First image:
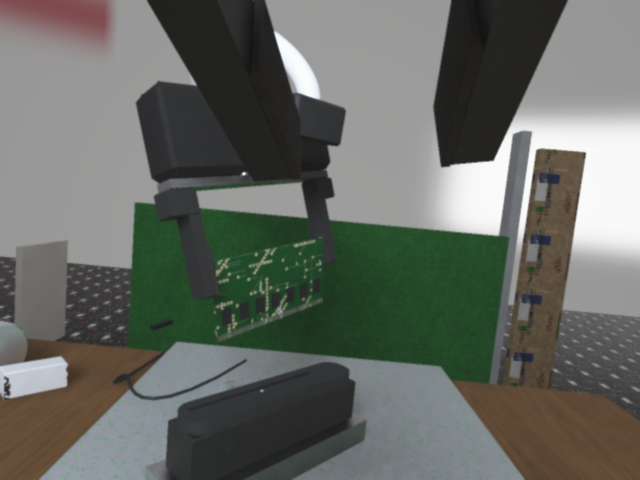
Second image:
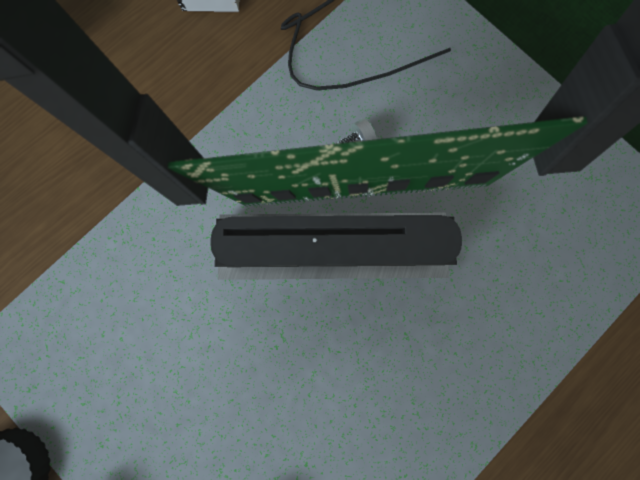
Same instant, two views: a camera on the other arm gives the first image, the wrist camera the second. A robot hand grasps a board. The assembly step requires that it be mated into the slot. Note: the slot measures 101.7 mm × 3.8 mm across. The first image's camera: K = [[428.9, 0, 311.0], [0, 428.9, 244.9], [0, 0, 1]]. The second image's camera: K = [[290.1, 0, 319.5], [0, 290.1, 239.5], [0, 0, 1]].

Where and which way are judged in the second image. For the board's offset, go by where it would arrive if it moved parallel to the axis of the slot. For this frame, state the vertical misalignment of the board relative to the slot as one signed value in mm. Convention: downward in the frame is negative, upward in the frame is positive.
+9.6 mm
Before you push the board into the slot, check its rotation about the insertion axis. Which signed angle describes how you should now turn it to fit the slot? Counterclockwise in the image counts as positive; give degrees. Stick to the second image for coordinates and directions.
-2°
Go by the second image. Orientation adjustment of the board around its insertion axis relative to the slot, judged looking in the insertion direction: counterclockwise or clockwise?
clockwise
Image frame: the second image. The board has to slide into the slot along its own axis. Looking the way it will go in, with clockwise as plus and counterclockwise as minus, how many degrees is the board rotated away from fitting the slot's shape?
-2°
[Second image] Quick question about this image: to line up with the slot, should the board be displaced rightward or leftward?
It should be displaced leftward.
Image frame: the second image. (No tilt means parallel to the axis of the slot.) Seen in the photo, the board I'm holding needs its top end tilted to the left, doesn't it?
No
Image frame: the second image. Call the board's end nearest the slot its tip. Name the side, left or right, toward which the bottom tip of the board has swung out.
right
